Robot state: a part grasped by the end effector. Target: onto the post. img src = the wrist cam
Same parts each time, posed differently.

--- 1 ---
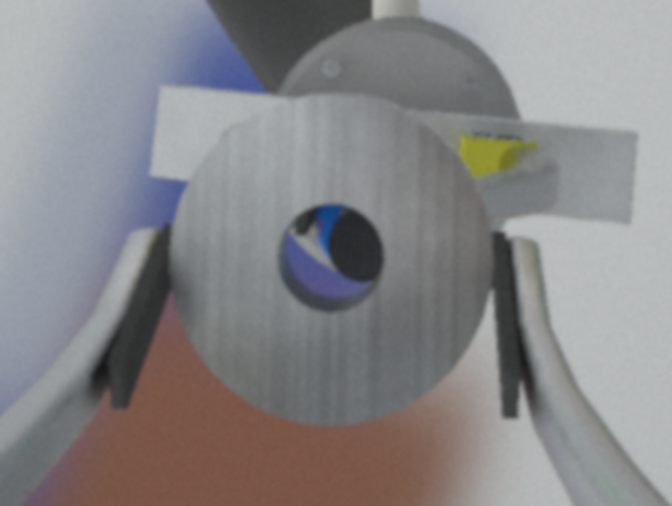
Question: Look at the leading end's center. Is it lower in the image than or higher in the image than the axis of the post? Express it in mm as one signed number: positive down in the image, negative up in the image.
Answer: -1.0
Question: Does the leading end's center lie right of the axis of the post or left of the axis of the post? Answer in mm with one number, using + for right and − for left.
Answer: -3.1
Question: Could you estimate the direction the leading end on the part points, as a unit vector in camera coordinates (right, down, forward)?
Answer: [0.02, 0.09, 1.00]
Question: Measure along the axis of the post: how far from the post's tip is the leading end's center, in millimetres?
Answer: Can't tell exactly when looking along the axis: roughly 2 to 19 mm. A look from the side would help.

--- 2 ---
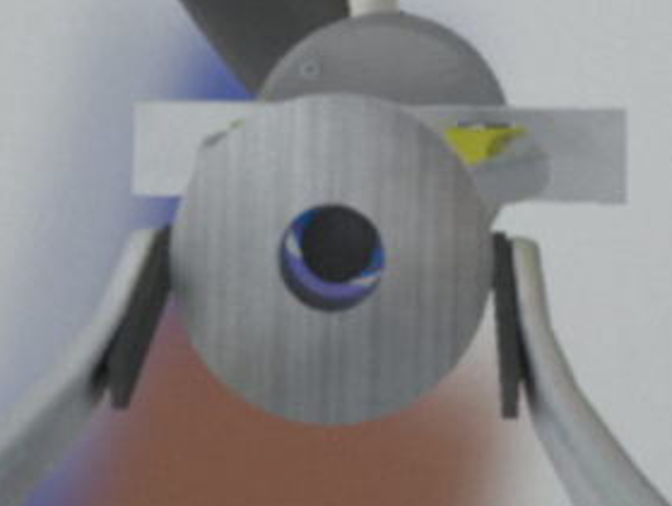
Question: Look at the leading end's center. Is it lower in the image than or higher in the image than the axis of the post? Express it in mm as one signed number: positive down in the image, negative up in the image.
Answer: 0.0
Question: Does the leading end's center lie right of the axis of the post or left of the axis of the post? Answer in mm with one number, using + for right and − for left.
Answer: 0.0
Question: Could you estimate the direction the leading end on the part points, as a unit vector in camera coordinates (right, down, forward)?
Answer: [0.02, 0.09, 1.00]
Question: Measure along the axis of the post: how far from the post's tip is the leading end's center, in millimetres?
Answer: Can't tell exactly when looking along the axis: roughly 0 to 12 mm. A look from the side would help.

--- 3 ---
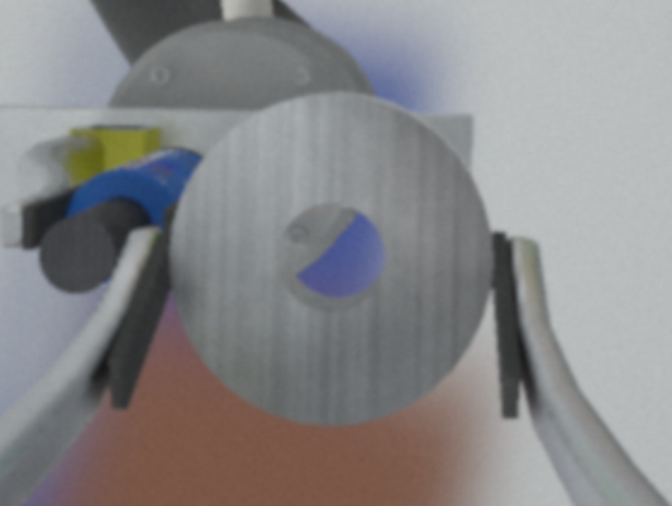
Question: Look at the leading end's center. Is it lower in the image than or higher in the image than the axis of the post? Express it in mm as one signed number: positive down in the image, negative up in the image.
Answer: -1.3
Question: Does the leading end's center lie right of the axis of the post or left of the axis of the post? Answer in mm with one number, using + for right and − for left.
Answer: 33.5
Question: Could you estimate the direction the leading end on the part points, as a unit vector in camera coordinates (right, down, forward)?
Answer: [0.02, 0.09, 1.00]
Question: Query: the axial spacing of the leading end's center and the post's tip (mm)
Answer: 0.5 mm

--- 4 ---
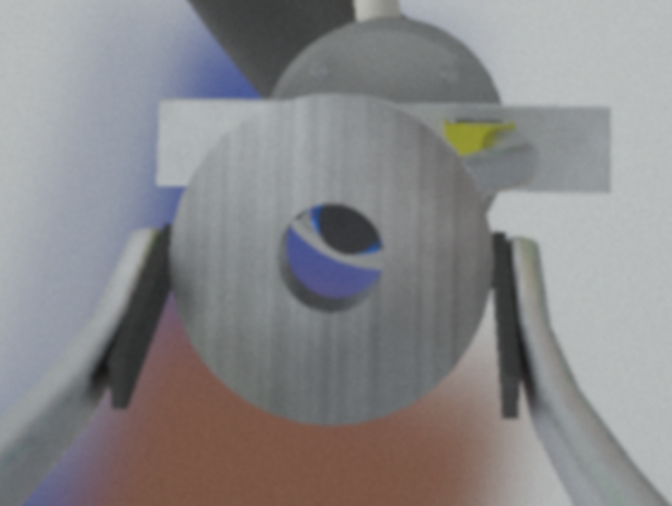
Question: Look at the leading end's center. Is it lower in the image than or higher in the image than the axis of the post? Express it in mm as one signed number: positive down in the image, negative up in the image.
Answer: -0.5
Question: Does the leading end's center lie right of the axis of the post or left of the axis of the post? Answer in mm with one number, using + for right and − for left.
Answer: 0.0
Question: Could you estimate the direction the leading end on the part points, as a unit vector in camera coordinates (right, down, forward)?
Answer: [0.02, 0.09, 1.00]
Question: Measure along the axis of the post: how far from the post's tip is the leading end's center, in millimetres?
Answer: Can't tell exactly when looking along the axis: roughly 20 to 39 mm. A look from the side would help.

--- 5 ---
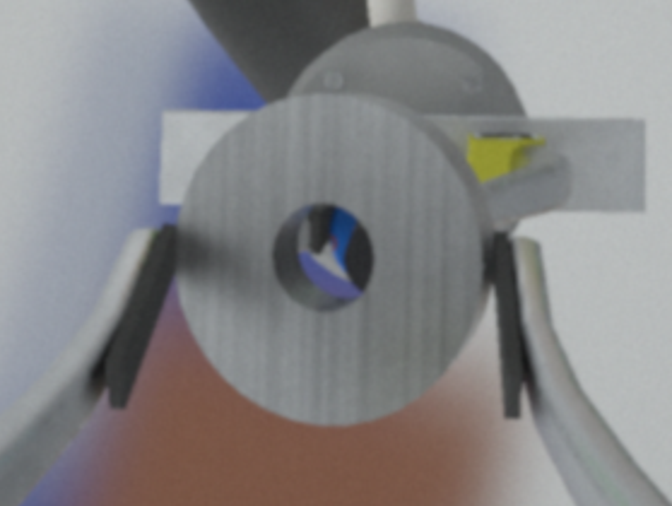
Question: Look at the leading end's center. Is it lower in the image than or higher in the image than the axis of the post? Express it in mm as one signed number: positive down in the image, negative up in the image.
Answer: -2.7
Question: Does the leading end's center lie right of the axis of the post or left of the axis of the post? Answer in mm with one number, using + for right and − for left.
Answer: -4.2
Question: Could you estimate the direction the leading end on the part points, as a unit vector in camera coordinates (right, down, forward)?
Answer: [0.26, 0.09, 0.96]
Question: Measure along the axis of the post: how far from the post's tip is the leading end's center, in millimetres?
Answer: Can't tell exactly when looking along the axis: roughly 1 to 18 mm. A look from the side would help.

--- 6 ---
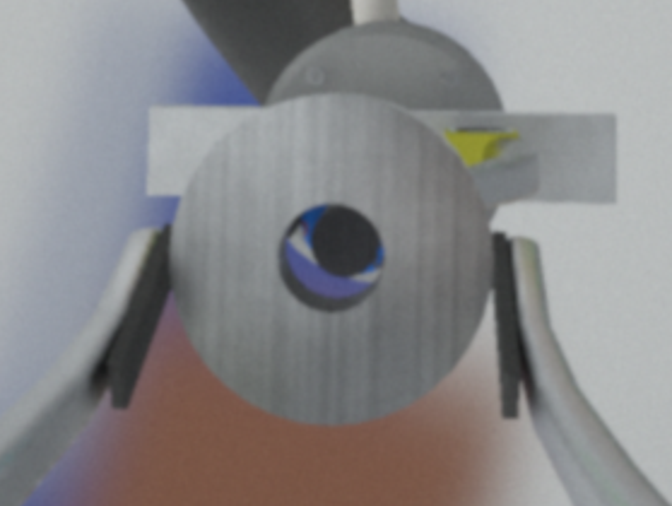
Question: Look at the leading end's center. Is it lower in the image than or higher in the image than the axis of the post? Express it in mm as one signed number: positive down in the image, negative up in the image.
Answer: -1.9
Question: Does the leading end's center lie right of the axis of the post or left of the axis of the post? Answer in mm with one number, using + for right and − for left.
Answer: 0.0
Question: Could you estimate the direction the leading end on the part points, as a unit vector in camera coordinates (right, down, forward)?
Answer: [0.02, 0.09, 1.00]
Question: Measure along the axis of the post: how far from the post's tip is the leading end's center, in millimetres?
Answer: Can't tell exactly when looking along the axis: roughly 10 to 28 mm. A look from the side would help.
